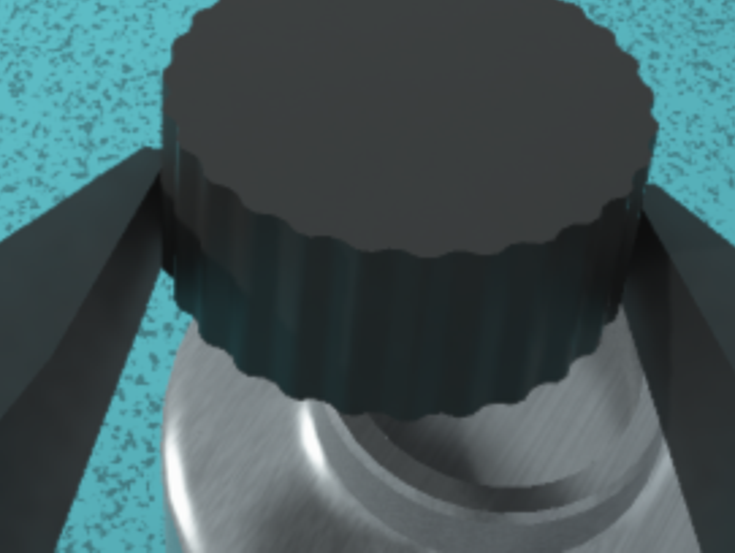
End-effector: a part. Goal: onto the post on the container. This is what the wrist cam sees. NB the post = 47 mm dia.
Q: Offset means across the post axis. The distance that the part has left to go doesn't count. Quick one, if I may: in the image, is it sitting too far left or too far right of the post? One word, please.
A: left
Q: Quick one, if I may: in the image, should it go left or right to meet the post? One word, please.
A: right
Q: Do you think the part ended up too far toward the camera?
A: Yes
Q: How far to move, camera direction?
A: 6.7 mm away from the camera.
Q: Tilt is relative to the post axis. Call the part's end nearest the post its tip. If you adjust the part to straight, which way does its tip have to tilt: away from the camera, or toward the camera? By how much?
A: Away from the camera, 9 degrees
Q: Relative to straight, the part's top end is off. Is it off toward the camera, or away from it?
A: away
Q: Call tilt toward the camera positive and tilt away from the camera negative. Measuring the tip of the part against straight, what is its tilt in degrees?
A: +9°
